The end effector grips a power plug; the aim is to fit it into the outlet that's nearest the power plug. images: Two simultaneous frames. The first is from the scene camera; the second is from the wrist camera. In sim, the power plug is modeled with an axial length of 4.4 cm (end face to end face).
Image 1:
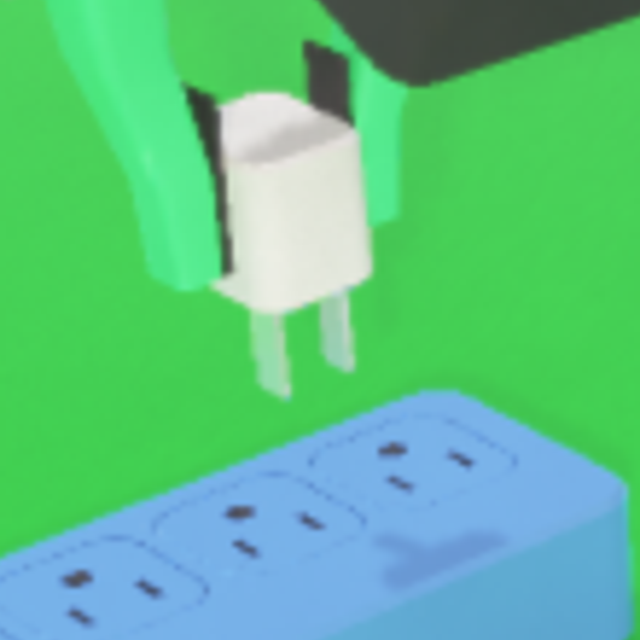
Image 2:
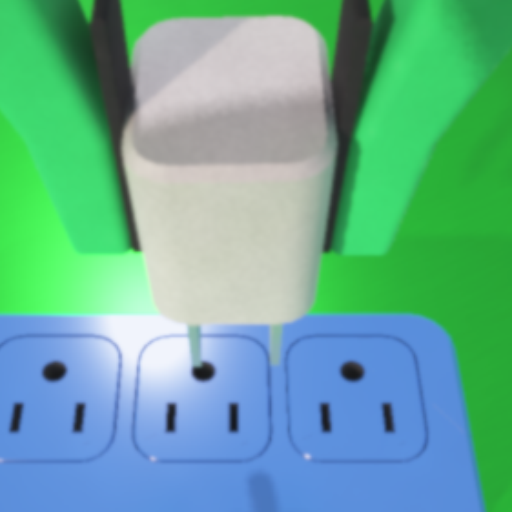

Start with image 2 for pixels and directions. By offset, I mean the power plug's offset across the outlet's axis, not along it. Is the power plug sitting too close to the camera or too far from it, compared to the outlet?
Too close

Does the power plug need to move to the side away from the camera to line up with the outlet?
Yes

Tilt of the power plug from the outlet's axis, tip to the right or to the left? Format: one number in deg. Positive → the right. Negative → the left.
1.2

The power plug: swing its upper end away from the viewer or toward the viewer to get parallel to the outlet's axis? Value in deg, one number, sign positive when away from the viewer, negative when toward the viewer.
-0.1

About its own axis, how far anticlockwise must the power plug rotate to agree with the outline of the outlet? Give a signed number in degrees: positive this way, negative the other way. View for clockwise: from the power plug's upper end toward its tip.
0.0

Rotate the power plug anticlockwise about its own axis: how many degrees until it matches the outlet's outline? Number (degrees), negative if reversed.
0.0

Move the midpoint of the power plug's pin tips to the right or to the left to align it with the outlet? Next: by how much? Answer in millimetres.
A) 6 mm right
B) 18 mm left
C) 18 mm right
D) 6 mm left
D

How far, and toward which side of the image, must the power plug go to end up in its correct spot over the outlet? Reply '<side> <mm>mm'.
left 6mm
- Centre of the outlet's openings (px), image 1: (260, 524)
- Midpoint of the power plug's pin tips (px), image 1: (289, 369)
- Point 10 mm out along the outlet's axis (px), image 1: (255, 472)
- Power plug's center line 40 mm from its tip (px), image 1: (266, 151)
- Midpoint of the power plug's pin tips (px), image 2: (235, 325)
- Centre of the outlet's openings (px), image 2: (202, 395)
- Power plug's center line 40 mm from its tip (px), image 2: (230, 119)
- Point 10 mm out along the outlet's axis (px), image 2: (200, 369)
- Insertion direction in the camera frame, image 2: [0.00, 0.47, 0.88]
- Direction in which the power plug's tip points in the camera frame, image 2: [0.02, 0.47, 0.88]
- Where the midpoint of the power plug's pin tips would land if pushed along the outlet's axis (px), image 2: (234, 407)
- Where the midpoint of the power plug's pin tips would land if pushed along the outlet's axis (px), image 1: (303, 516)

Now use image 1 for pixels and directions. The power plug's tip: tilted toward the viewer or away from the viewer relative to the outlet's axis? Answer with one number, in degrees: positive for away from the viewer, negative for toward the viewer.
0.6

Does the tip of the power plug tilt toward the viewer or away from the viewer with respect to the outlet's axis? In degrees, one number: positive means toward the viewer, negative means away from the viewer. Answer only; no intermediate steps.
-0.6
